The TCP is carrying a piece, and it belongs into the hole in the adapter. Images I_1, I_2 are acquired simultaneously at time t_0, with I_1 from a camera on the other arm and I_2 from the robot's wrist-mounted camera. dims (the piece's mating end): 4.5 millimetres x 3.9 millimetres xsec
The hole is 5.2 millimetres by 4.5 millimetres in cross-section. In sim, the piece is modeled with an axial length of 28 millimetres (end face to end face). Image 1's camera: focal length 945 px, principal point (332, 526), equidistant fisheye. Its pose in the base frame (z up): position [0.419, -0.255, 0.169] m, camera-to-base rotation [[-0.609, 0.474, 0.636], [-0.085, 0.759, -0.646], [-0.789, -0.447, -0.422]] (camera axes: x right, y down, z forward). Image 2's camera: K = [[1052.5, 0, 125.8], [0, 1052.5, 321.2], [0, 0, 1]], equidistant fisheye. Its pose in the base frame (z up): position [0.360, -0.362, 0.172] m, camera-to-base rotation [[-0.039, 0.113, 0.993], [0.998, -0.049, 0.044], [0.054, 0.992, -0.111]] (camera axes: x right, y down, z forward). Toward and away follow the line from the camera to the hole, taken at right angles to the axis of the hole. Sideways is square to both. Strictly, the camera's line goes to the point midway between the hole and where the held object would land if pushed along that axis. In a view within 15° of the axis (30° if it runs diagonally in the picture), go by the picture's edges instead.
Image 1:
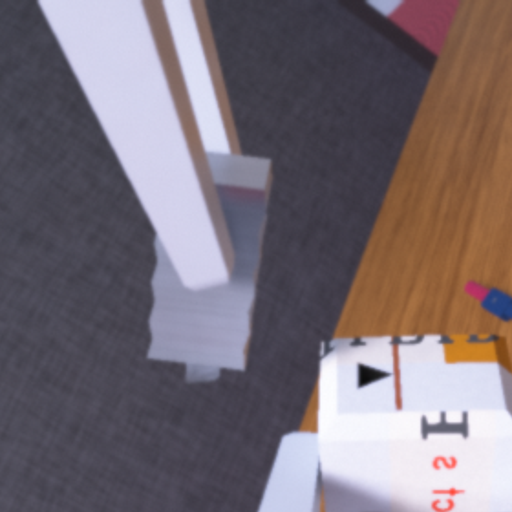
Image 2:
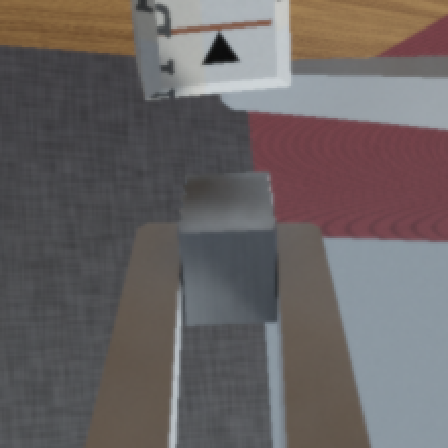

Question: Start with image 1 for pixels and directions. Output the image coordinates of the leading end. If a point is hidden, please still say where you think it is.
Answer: (197, 378)
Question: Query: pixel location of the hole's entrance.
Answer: (369, 375)
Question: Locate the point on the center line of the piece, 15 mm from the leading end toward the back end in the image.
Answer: (208, 270)
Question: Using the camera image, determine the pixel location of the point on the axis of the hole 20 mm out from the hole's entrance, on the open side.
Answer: (363, 235)
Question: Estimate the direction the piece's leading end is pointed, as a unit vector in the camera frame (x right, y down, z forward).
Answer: [-0.16, 0.74, 0.65]
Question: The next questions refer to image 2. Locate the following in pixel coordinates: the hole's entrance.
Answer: (220, 52)
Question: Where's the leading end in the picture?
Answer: (229, 204)
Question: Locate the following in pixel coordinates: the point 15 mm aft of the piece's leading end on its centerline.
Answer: (229, 240)
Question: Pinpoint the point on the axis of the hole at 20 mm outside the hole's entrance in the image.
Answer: (247, 116)
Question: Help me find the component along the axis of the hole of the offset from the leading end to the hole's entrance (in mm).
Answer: 0.6
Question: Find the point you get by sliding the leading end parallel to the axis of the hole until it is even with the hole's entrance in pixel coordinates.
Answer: (228, 202)
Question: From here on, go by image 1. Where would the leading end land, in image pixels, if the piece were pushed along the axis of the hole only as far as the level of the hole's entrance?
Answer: (198, 382)
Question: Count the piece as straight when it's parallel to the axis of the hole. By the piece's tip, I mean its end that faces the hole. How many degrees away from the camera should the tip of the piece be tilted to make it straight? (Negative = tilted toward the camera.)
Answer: 6°
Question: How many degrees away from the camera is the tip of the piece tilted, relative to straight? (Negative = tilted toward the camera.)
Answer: -6°
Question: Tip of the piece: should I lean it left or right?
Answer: Right.
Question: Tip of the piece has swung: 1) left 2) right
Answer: 1
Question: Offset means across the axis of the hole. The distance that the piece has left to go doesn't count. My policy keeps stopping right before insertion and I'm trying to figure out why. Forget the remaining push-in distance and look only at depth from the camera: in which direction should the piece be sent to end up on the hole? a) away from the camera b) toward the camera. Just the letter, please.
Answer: b
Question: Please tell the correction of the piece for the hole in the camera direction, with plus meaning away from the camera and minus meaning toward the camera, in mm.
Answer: -2.6 mm
